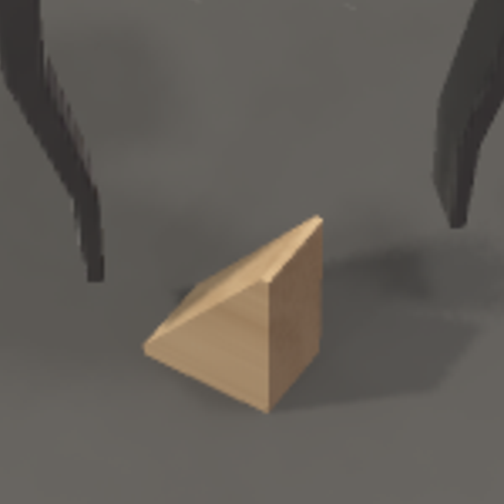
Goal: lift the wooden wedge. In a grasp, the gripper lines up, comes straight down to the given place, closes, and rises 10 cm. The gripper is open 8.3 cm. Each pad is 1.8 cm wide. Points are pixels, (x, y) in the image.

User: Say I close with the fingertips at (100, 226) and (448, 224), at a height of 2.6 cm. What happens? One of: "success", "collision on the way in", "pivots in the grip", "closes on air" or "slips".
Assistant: slips
